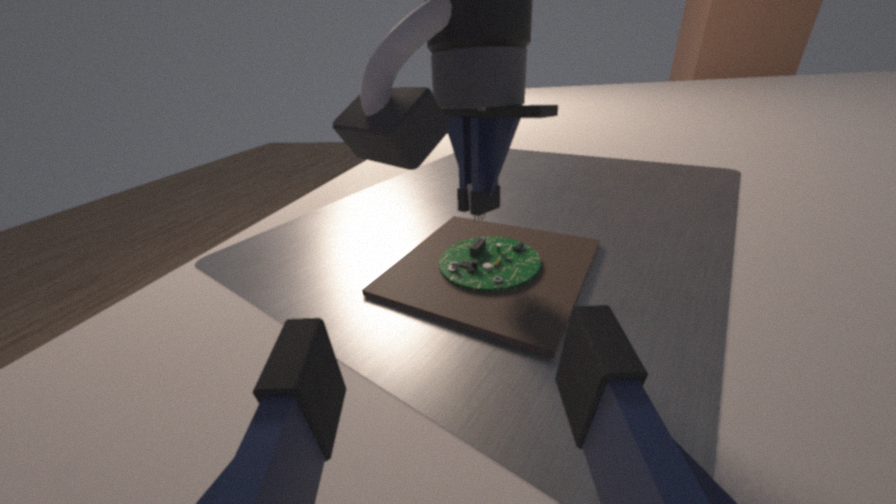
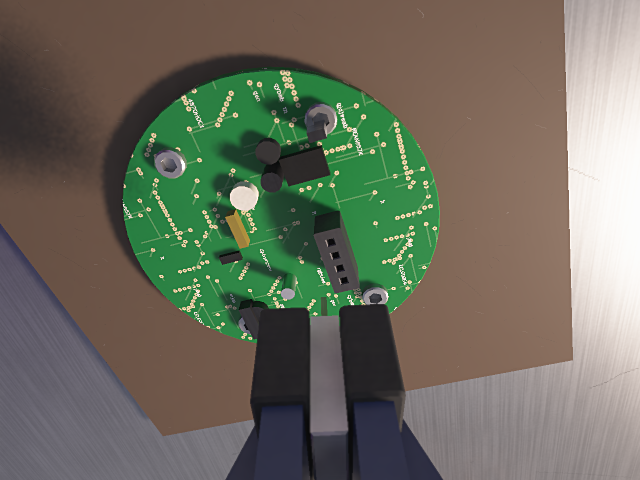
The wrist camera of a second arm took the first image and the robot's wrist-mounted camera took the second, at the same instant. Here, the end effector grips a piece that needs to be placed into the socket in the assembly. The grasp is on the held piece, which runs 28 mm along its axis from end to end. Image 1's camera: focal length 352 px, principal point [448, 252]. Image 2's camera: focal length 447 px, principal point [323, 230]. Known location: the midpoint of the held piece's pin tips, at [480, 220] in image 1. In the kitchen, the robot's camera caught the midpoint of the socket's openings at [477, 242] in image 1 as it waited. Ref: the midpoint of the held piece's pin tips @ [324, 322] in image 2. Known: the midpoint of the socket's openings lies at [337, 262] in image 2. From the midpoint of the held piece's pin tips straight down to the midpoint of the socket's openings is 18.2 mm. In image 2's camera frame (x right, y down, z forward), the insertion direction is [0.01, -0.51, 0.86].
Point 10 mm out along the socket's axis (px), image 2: [338, 290]

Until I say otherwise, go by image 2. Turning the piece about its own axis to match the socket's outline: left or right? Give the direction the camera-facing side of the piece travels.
Left
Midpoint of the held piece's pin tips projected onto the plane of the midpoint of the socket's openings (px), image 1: [480, 243]
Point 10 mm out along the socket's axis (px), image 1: [477, 230]

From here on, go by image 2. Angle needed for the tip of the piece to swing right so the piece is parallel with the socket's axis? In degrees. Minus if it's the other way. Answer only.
2

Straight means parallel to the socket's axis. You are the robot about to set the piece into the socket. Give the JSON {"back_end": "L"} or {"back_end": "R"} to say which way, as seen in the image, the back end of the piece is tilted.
{"back_end": "R"}
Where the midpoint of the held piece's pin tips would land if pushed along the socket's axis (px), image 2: [325, 264]
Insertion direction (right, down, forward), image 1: [0.07, 0.87, 0.49]
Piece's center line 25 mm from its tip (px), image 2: [330, 447]

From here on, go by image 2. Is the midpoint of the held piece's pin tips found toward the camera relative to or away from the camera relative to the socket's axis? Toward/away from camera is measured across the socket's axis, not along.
Away
